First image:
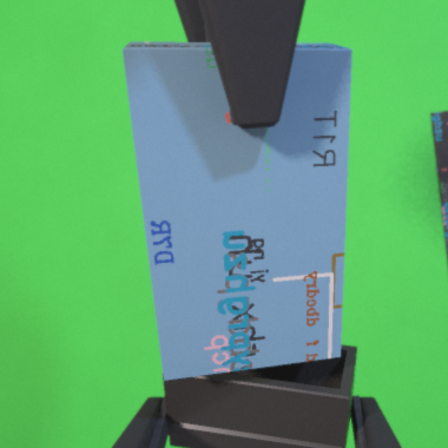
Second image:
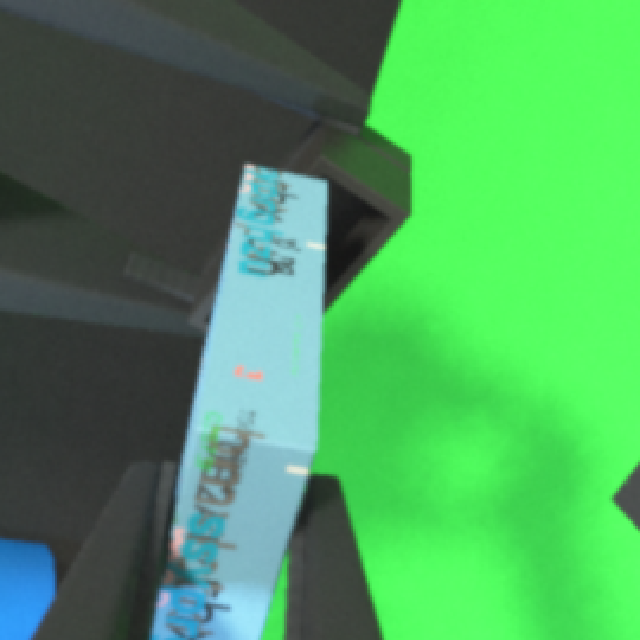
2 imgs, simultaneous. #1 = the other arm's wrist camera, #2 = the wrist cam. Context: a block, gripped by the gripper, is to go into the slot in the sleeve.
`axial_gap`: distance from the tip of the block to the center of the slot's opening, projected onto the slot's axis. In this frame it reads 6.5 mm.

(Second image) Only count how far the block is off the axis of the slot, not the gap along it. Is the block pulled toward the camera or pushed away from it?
pulled
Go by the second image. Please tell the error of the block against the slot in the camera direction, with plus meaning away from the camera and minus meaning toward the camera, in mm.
-4 mm
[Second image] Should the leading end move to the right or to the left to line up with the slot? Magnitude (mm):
Right, 5 mm
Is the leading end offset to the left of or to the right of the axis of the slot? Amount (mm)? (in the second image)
Left, 5 mm
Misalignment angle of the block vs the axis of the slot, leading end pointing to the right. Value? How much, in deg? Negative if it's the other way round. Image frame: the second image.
-3
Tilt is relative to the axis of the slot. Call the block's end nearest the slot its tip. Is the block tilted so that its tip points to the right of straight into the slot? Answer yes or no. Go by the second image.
no
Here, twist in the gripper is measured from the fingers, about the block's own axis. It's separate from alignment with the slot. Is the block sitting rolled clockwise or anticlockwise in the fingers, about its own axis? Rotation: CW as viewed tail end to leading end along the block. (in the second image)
Clockwise
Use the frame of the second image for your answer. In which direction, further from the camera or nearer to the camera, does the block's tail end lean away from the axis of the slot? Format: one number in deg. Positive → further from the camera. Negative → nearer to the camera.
-1
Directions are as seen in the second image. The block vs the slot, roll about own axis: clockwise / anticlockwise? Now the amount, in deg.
Anticlockwise, 22°
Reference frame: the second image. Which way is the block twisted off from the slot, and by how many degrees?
Counterclockwise, 22°
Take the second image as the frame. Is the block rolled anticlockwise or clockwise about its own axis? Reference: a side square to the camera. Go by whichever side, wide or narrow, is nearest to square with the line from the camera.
Clockwise
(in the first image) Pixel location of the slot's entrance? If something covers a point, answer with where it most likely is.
(264, 357)
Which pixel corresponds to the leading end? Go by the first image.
(251, 351)
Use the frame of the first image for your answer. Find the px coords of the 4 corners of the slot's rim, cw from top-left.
(198, 330), (347, 350), (340, 389), (176, 366)
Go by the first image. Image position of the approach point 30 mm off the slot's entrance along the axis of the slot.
(265, 241)
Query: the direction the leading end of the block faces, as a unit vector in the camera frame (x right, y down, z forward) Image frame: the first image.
[-0.02, 0.91, 0.41]
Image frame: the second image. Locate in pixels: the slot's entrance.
(295, 271)
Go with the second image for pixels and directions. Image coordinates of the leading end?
(263, 267)
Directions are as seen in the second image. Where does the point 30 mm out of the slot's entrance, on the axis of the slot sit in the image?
(273, 382)
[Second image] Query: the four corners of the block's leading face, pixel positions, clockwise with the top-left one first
(246, 163), (327, 181), (279, 362), (205, 347)
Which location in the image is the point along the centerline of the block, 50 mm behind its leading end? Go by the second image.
(235, 485)
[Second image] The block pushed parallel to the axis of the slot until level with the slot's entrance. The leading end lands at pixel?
(268, 246)
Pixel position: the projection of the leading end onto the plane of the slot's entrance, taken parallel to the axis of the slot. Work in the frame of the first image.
(252, 374)
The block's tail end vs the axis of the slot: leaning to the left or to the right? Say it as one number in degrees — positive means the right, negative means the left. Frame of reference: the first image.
-2
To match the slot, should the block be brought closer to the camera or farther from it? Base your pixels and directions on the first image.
Farther
